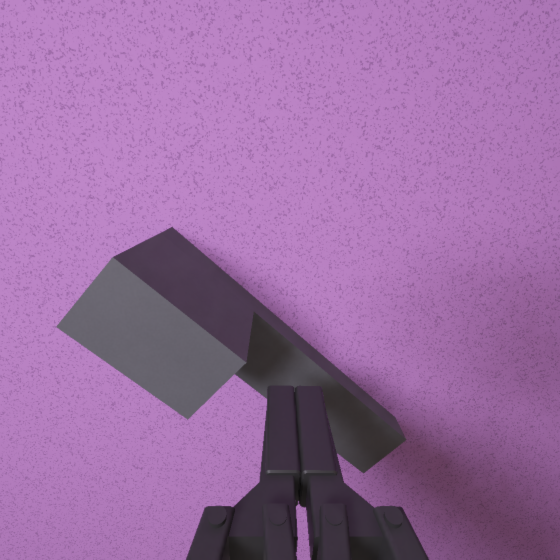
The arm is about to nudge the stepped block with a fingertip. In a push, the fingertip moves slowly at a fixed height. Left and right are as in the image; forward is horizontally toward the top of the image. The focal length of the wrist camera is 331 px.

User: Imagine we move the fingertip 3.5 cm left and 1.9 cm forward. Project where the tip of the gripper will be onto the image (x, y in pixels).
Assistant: (200, 360)

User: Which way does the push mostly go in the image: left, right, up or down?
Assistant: left

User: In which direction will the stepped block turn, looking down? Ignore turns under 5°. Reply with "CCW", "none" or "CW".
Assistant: none

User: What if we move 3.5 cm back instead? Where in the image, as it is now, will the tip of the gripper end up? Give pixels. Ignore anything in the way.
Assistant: (292, 471)

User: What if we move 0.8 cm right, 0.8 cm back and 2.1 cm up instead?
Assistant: (320, 462)
